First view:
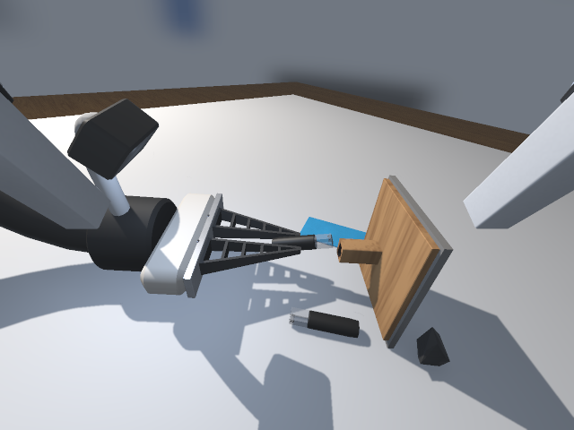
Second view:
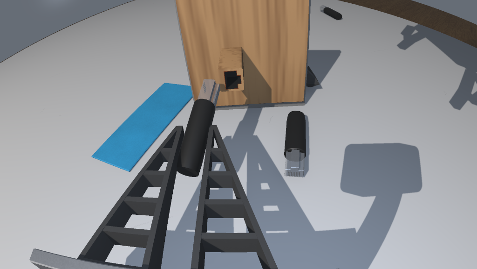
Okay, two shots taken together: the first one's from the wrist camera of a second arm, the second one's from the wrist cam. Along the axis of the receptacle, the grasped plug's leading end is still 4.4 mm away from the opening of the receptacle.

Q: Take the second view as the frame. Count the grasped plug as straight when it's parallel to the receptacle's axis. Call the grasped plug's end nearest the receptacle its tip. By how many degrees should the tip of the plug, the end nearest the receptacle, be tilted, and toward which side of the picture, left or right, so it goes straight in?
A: 7° to the left
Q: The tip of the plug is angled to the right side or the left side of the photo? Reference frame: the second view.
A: It is angled to the right side.
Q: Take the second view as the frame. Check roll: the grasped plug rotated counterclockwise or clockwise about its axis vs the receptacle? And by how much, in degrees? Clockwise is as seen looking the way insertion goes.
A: 3° clockwise
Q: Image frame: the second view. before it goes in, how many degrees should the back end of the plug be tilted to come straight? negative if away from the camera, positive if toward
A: +21°
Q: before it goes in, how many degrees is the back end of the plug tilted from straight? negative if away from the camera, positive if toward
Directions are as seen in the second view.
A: -21°
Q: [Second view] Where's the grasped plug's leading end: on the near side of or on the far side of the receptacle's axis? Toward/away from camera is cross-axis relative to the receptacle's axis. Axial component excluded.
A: Far side
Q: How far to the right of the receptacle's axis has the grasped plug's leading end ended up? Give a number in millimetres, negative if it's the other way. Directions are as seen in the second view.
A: -11.7
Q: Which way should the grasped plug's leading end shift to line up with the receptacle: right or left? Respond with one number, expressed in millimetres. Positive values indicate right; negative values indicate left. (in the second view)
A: 11.7
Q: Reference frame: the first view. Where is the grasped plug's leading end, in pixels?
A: [332, 240]
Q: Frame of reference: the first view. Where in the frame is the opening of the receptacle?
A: [339, 250]
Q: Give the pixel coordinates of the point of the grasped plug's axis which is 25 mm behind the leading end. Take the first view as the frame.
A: [304, 242]
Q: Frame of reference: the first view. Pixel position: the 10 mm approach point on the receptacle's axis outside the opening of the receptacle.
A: [327, 249]
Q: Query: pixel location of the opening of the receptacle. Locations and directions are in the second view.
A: [231, 80]
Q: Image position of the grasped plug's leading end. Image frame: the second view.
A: [210, 85]
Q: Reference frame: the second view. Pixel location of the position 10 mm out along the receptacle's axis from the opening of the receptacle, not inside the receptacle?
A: [230, 88]
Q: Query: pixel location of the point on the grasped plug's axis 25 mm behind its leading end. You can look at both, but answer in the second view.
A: [200, 120]
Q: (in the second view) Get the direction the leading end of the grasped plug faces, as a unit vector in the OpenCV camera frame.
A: [0.16, -0.86, 0.47]
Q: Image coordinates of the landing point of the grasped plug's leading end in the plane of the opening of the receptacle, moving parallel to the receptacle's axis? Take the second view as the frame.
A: [211, 81]
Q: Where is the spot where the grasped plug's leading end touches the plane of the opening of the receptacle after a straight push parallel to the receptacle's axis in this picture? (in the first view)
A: [337, 241]
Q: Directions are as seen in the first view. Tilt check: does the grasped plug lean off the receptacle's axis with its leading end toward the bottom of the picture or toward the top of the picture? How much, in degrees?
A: 7° up
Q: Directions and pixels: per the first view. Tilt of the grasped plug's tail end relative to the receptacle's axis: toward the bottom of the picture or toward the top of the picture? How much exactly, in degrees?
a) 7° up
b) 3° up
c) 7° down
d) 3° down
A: c
